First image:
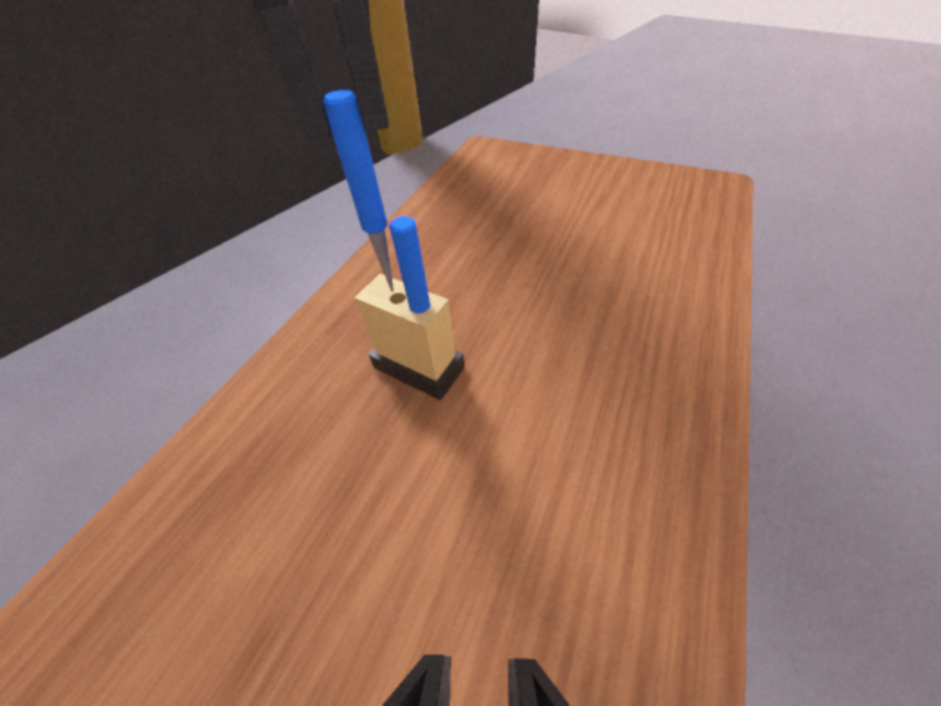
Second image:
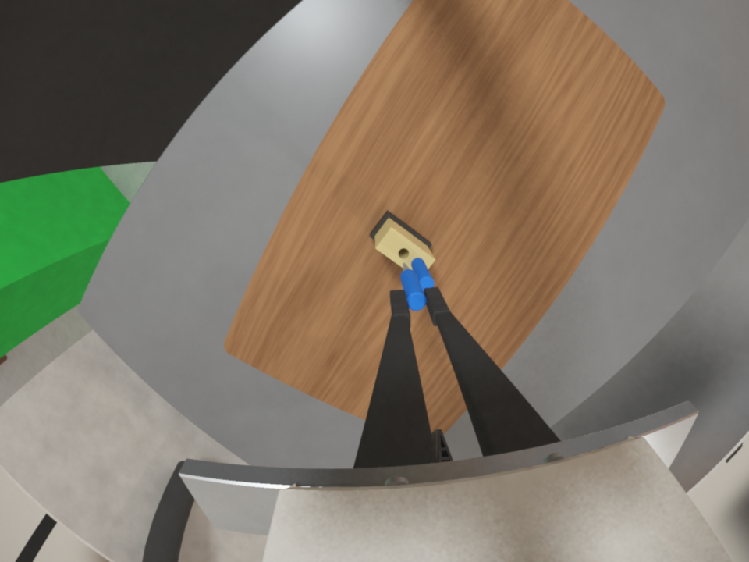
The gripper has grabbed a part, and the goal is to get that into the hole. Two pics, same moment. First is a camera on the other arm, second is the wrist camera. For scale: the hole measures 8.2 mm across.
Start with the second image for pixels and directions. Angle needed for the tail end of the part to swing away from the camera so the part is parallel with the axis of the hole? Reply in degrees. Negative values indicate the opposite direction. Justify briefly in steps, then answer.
If it were straight, the part would be seen about 18° from end-on
It's seen about 16° from end-on
Its tail end leans 18 - 16 = 2° closer to the camera, so its tip points farther from the camera
Final answer: +2

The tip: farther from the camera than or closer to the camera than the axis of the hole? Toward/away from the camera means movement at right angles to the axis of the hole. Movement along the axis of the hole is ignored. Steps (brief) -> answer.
The second image: tip at (404, 263), hole at (403, 253)
The first image: tip at (392, 291), hole at (397, 298)
Let g be the gap along the axis, d the offset away from the second image's camera, and s the offset to the right in the second image
s ≈ -1.9 mm
In the second image it looks 7.0 mm out along the axis: 0.28 g + 0.96 d + 0.01 s = 7.0
In the first image it looks 3.8 mm out along the axis: 0.74 g - 0.66 d + 0.08 s = 3.8
Solving: g = 9.4 mm, d = 4.6 mm
Final answer: Farther
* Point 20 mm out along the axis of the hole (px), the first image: (388, 265)
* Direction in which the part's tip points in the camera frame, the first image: [0.06, 0.65, 0.76]
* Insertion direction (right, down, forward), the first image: [0.05, 0.62, 0.78]
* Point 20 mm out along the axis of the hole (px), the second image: (406, 261)
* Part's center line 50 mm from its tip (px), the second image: (411, 285)
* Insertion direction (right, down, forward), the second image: [0.00, -0.33, 0.94]
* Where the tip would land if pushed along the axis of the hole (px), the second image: (402, 259)
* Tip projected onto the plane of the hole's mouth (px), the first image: (396, 305)

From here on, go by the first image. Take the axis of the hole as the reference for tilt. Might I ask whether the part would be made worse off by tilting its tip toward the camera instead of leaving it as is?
Yes
